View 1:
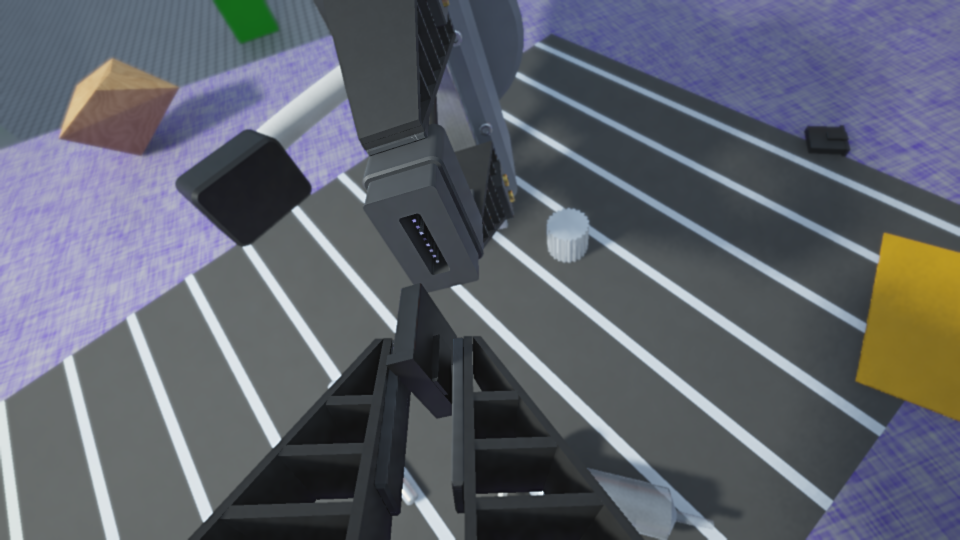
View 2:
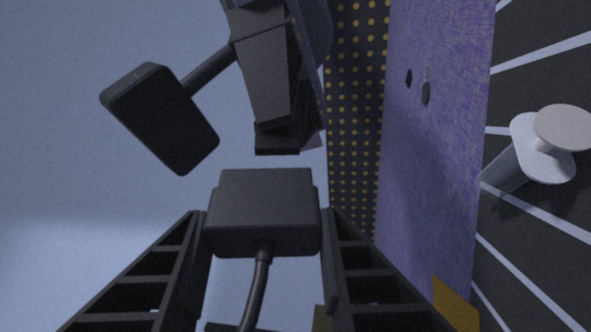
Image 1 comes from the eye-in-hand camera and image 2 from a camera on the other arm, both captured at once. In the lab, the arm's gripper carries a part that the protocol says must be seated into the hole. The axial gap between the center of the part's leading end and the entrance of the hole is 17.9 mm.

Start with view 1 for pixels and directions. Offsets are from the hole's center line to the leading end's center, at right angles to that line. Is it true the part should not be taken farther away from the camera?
Yes
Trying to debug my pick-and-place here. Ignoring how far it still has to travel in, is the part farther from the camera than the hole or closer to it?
Farther
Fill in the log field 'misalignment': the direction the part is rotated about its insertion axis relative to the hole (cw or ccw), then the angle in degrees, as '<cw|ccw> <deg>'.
ccw 2
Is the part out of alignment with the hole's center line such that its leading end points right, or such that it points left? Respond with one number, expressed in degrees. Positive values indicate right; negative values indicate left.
0
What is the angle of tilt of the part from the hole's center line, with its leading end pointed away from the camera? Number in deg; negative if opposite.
2
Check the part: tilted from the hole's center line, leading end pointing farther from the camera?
Yes
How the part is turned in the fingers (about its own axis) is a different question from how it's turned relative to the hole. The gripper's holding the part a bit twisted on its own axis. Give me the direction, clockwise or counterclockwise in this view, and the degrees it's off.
Counterclockwise, 20°
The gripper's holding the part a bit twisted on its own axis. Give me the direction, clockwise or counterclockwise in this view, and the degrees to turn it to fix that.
Clockwise, 20°
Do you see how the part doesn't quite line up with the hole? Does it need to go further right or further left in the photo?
It needs to go further left.
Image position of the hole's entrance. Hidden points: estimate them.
(426, 246)
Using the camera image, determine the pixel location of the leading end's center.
(430, 313)
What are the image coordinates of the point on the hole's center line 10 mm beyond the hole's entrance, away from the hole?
(423, 277)
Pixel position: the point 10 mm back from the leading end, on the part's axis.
(428, 352)
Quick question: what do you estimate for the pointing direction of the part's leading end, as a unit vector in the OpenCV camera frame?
[-0.03, -0.69, 0.72]
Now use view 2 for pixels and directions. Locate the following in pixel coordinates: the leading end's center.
(277, 152)
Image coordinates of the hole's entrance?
(268, 183)
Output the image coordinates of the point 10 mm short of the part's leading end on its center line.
(277, 136)
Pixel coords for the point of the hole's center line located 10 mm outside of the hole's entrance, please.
(269, 164)
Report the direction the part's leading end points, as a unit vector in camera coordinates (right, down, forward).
[0.07, 0.71, -0.70]
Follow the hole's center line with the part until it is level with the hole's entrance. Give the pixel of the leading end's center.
(276, 185)
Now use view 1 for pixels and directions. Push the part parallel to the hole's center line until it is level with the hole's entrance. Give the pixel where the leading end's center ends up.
(434, 254)
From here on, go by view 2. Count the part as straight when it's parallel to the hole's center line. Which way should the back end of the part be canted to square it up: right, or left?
It should be canted right.
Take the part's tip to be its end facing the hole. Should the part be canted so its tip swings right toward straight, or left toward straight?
Left
